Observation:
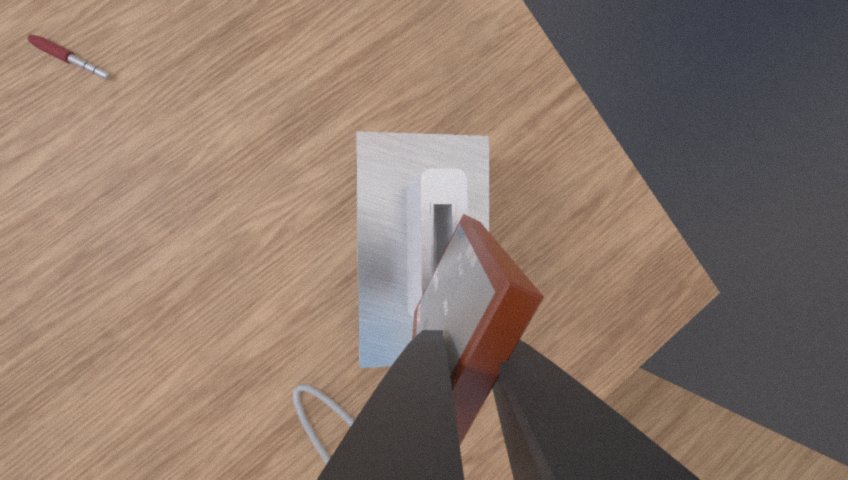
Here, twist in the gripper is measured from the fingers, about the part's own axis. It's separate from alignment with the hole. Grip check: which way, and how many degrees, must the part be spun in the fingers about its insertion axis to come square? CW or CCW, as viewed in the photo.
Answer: CCW 25°
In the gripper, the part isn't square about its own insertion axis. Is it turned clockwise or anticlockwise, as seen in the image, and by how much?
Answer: clockwise, 25°
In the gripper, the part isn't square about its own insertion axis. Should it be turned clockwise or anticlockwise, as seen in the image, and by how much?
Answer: anticlockwise, 25°
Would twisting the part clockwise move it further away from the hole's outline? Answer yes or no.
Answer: Yes
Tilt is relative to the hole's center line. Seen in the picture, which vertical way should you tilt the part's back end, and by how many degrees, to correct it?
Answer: Up, 10°
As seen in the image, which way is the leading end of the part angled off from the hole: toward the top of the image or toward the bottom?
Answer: top
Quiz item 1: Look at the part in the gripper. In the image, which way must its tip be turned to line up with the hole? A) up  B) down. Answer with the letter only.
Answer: B
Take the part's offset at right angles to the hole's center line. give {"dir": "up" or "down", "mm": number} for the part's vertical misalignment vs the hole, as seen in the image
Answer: {"dir": "down", "mm": 3.9}
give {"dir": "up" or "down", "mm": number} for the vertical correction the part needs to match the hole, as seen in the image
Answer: {"dir": "up", "mm": 3.9}
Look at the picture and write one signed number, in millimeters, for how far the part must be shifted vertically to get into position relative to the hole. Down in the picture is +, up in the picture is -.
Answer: -3.9 mm
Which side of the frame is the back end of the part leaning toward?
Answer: Left
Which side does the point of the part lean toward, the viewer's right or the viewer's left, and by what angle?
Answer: The viewer's right, 10°
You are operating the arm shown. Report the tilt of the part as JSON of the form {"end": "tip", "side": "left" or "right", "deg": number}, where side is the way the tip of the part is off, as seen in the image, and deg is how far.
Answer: {"end": "tip", "side": "right", "deg": 10}
